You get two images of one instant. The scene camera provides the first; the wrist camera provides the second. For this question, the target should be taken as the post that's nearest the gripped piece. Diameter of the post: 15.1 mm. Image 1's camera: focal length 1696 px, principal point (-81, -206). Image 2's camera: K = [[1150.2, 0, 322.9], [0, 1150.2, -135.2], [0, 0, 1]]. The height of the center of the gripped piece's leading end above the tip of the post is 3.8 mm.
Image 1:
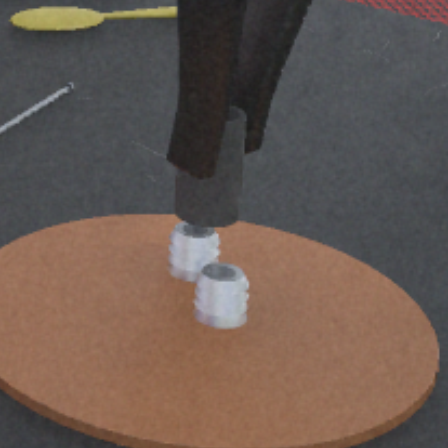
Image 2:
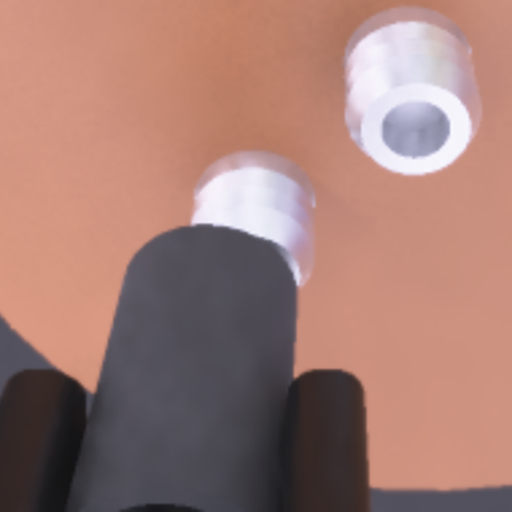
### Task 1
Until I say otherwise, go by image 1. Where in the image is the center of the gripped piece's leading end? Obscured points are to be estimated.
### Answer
(206, 214)
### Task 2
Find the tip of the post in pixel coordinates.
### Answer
(195, 229)
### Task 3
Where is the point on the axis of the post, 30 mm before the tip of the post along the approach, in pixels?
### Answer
(200, 134)
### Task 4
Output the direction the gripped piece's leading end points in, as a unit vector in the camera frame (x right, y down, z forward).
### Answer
[-0.03, 0.99, 0.17]
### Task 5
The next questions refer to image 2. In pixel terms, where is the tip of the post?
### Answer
(248, 276)
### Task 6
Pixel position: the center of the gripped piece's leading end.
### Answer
(210, 291)
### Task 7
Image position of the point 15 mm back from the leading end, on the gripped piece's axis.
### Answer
(193, 403)
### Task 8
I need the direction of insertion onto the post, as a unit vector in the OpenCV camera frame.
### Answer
[0.00, -0.40, 0.92]
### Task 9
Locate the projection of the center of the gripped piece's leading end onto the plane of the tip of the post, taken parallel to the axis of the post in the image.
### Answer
(213, 267)
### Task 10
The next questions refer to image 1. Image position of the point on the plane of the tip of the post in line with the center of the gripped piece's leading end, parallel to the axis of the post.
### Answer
(206, 226)
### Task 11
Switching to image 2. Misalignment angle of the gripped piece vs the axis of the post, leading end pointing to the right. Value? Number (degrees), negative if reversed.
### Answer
1
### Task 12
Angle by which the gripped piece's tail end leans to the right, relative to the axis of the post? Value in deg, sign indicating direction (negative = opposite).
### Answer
-1
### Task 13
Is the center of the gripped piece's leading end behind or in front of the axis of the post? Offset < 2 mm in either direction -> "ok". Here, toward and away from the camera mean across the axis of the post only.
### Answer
ok
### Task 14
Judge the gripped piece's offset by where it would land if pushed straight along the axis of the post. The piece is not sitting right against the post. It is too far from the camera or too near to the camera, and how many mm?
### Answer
Too near to the camera, by 0.9 mm.
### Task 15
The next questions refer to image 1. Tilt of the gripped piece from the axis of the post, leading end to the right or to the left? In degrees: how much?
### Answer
0 deg
